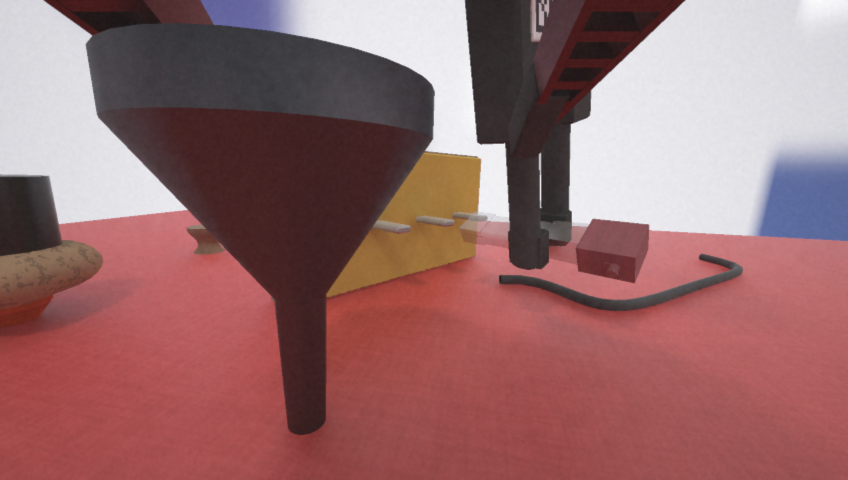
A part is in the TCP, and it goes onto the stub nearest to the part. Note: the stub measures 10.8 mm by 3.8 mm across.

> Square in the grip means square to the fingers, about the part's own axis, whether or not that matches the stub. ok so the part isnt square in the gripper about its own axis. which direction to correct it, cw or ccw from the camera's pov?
cw
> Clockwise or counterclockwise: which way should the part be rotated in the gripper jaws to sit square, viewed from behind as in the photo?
Clockwise
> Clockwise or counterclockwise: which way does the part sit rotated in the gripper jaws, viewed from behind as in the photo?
Counterclockwise
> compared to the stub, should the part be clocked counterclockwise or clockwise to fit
clockwise
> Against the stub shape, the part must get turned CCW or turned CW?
CW
